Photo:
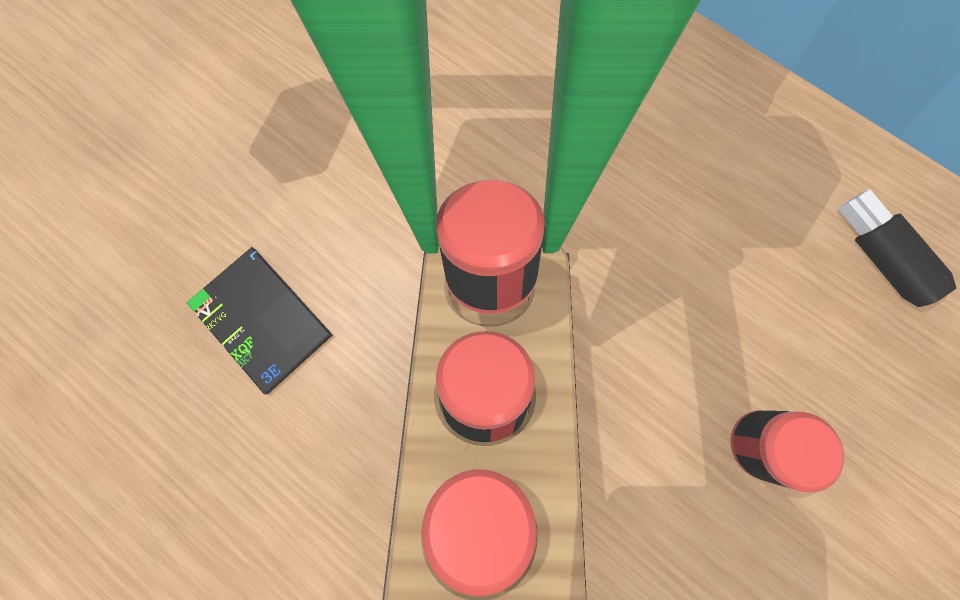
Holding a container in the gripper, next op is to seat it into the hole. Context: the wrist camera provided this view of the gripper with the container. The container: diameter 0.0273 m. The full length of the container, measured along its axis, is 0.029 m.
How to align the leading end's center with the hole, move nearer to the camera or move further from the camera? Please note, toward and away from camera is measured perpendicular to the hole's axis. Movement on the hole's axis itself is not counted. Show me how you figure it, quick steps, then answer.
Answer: Leading end at [491, 276], hole at [489, 285]
Gap along the axis ≈ 18.7 mm
Pushed straight in, it lands at [490, 304]
Its miss has a component of 19.3 px nearer to the camera
Scale that way ≈ 2.58 px/mm
Offset = 19.3 / 2.58 = 7.5 mm
Final answer: further
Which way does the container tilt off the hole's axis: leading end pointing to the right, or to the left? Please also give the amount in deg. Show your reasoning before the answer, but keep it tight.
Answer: Leading end at [491, 276]
20 mm back along its center line: [490, 237]
If it were straight, that would be at [493, 236]
The difference has a component of 2.5 px to the left
At about 3.78 px/mm, that's 2.5 / 3.78 = 0.7 mm
Its tail end leans asin(0.7 / 20) = 2° that way, so its leading end points to the right
Final answer: 2° right
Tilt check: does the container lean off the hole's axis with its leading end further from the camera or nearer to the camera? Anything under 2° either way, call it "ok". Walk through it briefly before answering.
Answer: If it were straight, the container would be seen about 31° from end-on
It's seen about 30° from end-on
Its tail end leans 31 - 30 = 1° nearer to the camera, so its leading end points further from the camera
Final answer: ok
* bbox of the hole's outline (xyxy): [448, 251, 530, 322]
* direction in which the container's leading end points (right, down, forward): [0.03, 0.46, 0.89]
